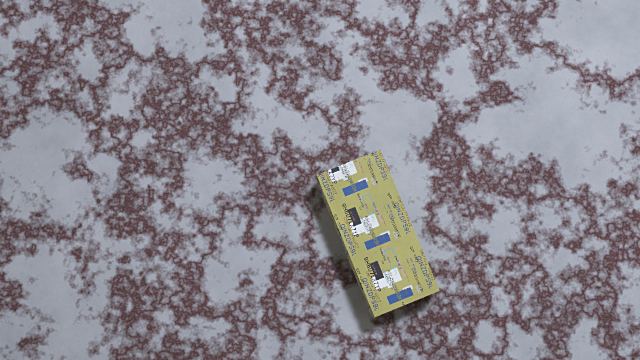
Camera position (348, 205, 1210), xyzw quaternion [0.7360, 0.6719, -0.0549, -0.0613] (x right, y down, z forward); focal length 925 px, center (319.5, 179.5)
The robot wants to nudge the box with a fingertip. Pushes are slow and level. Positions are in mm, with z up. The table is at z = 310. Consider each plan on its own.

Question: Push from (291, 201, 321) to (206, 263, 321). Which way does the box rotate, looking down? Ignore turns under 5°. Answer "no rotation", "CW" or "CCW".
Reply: CW

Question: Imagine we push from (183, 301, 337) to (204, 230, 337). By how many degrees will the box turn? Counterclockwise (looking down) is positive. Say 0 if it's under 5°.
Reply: 39

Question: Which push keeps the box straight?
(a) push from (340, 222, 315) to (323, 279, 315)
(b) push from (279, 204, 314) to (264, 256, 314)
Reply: (b)

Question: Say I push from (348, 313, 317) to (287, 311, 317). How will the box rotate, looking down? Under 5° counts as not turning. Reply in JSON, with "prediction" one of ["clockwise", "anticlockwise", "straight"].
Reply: {"prediction": "anticlockwise"}

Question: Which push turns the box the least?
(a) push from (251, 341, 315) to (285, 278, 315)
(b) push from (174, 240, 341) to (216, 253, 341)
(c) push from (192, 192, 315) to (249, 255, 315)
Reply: (b)

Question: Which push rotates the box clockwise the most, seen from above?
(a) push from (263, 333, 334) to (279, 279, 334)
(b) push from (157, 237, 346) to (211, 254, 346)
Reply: (a)
